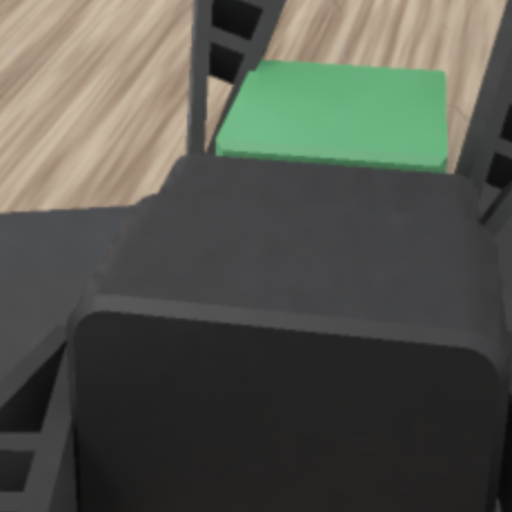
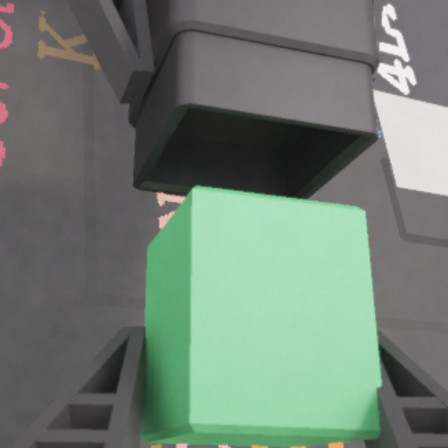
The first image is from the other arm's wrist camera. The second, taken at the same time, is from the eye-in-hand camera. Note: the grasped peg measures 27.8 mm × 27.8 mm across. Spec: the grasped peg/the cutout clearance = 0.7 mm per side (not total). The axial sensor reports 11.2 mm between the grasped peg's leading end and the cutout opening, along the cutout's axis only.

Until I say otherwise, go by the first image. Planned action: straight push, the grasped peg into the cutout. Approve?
Yes. It's lined up and straight, so guide it straight in.
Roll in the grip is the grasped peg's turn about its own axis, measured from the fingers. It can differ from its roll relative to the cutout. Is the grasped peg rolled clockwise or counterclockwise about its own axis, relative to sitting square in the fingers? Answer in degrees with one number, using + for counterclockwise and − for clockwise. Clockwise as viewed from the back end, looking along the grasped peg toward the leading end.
-19
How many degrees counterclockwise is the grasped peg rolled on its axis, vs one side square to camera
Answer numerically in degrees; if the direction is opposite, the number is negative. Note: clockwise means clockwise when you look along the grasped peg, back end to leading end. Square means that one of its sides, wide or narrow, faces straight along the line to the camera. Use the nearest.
-8
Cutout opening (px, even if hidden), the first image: (316, 298)
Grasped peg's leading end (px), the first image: (324, 254)
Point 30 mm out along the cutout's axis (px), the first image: (338, 190)
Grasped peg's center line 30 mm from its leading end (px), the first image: (343, 160)
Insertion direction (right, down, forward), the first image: [-0.18, 0.35, -0.92]
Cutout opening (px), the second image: (246, 164)
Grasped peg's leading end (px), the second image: (247, 224)
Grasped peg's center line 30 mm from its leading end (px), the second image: (252, 412)
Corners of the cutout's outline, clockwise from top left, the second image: (189, 111), (363, 138), (288, 204), (145, 186)
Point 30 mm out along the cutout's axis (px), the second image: (250, 337)
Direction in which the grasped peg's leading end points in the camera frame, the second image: [0.01, -0.92, 0.39]
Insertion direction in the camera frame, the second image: [0.01, -0.92, 0.39]
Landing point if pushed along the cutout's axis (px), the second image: (246, 164)
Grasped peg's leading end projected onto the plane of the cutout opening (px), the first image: (315, 299)
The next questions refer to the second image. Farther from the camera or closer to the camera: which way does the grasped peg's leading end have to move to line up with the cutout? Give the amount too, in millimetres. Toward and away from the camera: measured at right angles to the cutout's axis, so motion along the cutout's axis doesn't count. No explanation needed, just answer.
Closer, 0.2 mm
